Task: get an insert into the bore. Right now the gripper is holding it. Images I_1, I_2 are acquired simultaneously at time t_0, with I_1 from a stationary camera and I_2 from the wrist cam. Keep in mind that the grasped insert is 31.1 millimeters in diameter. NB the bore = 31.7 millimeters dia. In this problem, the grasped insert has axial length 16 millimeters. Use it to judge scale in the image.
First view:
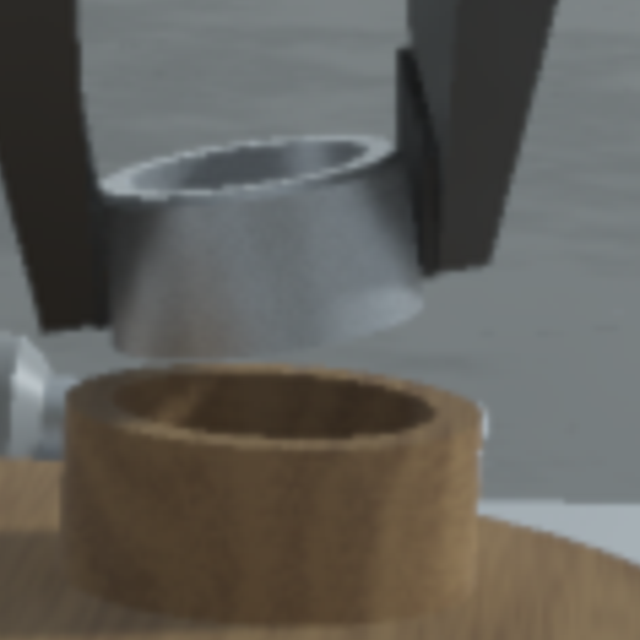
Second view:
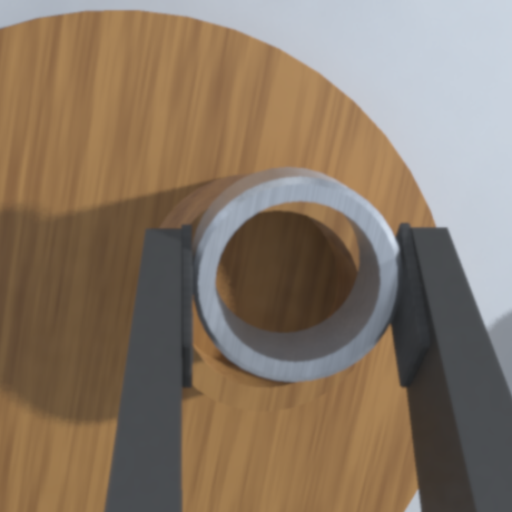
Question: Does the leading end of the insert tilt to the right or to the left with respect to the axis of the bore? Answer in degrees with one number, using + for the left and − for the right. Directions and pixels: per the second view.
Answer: -10
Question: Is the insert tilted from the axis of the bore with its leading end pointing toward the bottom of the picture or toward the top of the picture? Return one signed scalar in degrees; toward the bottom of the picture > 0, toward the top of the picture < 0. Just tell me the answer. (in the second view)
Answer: 1
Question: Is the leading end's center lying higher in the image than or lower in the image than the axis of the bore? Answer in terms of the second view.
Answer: higher
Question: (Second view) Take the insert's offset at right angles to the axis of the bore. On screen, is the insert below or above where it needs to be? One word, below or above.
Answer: above
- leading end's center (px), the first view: (268, 323)
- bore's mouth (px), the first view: (274, 404)
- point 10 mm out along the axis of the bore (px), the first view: (279, 302)
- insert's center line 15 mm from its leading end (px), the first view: (248, 173)
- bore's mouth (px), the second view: (273, 301)
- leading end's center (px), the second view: (285, 261)
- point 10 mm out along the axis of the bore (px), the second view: (290, 316)
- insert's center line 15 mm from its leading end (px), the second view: (296, 281)
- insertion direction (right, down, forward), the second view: [-0.16, -0.22, 0.96]
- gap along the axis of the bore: 6.4 mm
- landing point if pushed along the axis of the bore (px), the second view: (274, 254)
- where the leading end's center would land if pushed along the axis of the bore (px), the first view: (265, 387)
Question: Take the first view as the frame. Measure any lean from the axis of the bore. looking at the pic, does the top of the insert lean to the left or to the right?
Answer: left
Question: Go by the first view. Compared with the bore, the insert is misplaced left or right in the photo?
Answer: Left
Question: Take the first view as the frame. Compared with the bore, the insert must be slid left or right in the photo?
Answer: Right
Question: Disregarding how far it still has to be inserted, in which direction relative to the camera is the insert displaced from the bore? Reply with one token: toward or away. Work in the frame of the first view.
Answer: away
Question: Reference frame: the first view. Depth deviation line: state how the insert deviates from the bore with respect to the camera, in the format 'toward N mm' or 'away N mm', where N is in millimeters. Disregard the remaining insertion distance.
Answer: away 8.2 mm
